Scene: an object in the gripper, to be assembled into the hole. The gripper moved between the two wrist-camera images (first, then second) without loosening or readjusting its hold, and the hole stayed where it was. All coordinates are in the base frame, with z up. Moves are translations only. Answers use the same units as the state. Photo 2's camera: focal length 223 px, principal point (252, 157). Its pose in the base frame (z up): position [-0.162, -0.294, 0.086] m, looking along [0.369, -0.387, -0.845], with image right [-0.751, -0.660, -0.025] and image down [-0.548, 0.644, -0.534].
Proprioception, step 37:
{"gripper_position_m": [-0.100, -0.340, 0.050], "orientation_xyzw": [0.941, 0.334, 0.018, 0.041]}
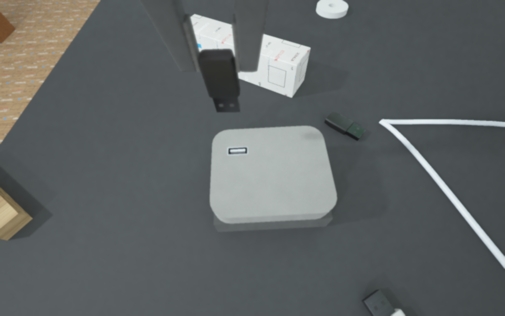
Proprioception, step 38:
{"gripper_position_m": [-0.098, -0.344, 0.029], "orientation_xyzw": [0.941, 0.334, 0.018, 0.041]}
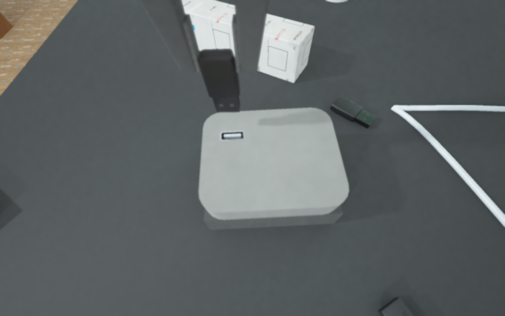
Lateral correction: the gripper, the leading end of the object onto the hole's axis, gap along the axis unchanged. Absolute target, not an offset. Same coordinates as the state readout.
[-0.102, -0.340, 0.029]

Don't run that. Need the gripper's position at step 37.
[-0.100, -0.340, 0.050]

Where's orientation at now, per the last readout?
[0.941, 0.334, 0.018, 0.041]

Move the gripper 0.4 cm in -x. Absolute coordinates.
[-0.102, -0.344, 0.029]
